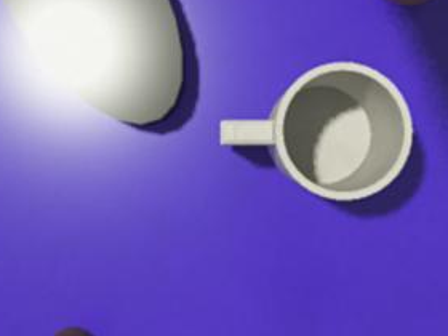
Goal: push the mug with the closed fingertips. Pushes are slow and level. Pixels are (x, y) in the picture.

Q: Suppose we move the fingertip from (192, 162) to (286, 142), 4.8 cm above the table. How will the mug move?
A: It slides along with almost no turn.

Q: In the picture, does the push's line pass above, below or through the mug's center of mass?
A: Through it

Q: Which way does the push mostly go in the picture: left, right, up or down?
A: right
